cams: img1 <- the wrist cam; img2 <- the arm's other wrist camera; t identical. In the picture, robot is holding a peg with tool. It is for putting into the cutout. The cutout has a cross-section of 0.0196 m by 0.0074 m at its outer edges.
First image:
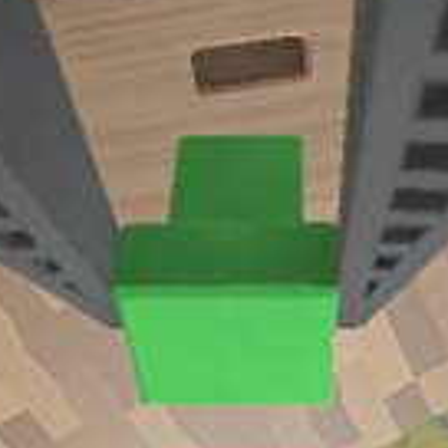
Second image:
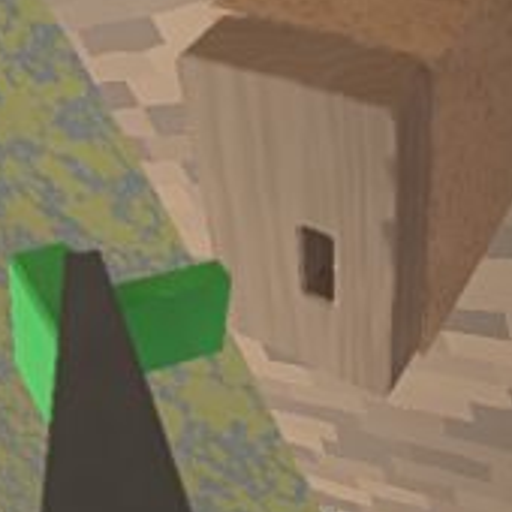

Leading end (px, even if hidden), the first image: (241, 148)
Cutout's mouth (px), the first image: (250, 63)
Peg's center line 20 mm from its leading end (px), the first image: (235, 250)
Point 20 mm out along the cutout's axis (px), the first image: (277, 87)
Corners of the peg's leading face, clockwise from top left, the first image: (179, 136), (302, 134), (302, 162), (183, 163)
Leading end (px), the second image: (220, 305)
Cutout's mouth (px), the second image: (317, 267)
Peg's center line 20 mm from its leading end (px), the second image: (124, 331)
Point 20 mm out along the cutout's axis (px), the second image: (266, 334)
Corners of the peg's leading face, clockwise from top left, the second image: (217, 259), (232, 276), (222, 350), (208, 332)
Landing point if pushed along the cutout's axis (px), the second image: (281, 230)
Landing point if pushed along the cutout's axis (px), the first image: (215, 113)
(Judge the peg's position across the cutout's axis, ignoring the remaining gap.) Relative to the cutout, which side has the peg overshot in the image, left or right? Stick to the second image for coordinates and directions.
Left
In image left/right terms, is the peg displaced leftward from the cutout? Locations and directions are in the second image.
Yes
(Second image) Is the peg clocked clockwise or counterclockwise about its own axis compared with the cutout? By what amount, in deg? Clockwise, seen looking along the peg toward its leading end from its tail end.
2 deg clockwise
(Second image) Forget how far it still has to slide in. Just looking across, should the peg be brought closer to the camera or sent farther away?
farther away
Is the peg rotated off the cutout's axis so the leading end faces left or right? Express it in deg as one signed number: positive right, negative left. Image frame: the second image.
31
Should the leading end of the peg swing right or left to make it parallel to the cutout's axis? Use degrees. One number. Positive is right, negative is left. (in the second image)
-31
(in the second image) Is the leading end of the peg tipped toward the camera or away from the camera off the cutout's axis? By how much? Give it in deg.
1 deg away
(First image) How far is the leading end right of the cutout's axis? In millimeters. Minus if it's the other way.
-6.2
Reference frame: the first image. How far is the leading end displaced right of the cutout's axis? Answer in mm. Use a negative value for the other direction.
-6.2
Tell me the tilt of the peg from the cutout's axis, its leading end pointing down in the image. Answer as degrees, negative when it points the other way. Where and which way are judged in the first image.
-28
